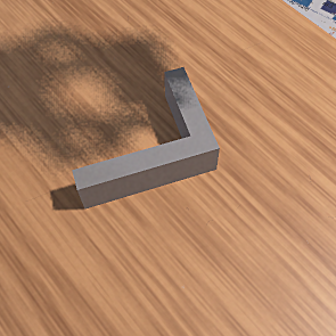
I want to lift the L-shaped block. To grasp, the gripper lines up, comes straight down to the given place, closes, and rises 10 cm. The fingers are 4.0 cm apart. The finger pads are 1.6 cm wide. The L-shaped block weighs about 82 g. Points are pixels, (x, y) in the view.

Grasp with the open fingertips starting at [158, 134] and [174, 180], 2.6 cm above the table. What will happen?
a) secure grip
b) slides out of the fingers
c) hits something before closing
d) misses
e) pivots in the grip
a
